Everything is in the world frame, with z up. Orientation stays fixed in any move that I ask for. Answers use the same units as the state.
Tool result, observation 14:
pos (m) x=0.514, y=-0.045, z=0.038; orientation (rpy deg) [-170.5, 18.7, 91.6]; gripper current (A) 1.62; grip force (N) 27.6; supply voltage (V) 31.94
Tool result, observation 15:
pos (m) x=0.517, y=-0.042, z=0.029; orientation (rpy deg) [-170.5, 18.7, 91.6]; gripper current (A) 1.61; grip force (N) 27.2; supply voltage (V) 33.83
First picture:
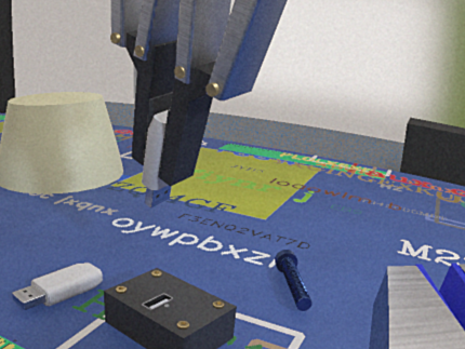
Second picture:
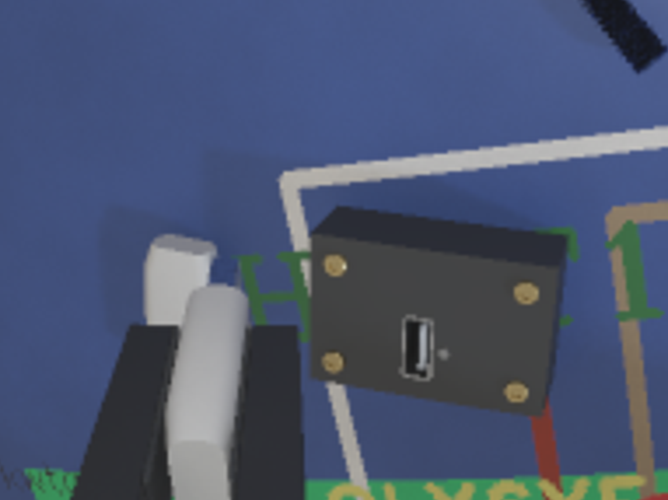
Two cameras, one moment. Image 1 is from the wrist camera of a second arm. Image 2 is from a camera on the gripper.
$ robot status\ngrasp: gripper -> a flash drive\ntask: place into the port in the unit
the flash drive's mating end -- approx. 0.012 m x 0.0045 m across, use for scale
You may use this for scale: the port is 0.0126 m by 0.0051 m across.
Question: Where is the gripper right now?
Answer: x=0.517, y=-0.042, z=0.029
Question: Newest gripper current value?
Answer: 1.61 A
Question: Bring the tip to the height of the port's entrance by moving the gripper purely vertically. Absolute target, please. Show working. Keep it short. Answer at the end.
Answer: Now at x=0.517, y=-0.042, z=0.029
Move by x=0.000, y=0.000, z=-0.032
x: 0.517 + 0.000 = 0.517
y: -0.042 + 0.000 = -0.042
z: 0.029 - 0.032 = -0.003
Final answer: x=0.517, y=-0.042, z=-0.003
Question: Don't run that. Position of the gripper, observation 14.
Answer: x=0.514, y=-0.045, z=0.038
